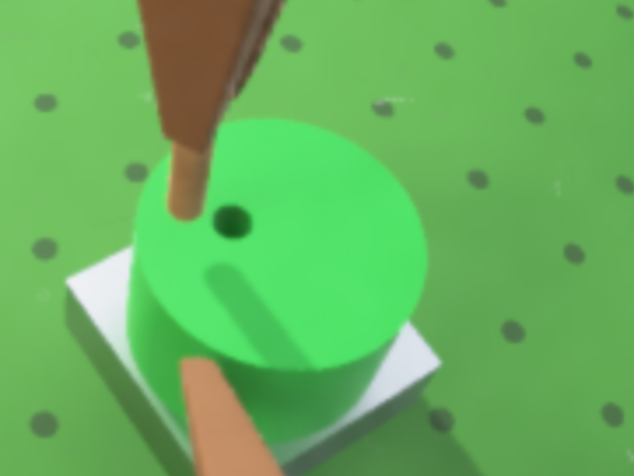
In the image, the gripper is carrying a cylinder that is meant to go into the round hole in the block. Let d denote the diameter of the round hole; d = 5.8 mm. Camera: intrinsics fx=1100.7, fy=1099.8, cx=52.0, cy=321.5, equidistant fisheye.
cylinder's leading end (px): (185, 205)
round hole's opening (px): (232, 222)
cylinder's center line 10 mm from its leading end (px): (191, 162)
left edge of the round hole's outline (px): (211, 217)
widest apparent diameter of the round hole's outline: 43 px
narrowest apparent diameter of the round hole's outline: 35 px
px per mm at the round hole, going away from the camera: 6.1
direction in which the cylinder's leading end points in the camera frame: [0.03, 0.43, 0.90]
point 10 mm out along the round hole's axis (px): (242, 178)
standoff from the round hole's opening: 5.0 mm
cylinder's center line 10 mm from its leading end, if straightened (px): (193, 159)
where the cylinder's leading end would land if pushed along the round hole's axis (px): (181, 226)
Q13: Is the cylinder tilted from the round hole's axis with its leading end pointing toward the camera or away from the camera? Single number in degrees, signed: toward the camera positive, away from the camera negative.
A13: -3
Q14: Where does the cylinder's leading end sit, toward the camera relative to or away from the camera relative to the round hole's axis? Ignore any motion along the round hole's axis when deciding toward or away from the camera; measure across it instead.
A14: toward
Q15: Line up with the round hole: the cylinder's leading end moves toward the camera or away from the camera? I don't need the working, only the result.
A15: away
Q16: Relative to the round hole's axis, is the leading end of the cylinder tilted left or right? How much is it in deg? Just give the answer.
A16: 1 degree right
